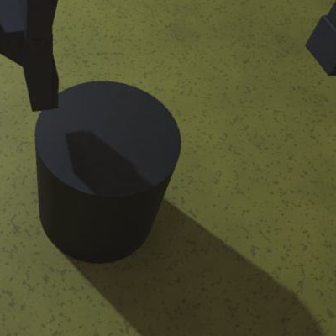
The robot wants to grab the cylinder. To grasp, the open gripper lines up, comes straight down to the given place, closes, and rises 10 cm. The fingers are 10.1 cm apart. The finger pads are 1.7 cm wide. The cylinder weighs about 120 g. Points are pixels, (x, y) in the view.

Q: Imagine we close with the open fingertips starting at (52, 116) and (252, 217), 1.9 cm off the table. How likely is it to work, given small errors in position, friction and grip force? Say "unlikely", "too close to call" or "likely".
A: too close to call
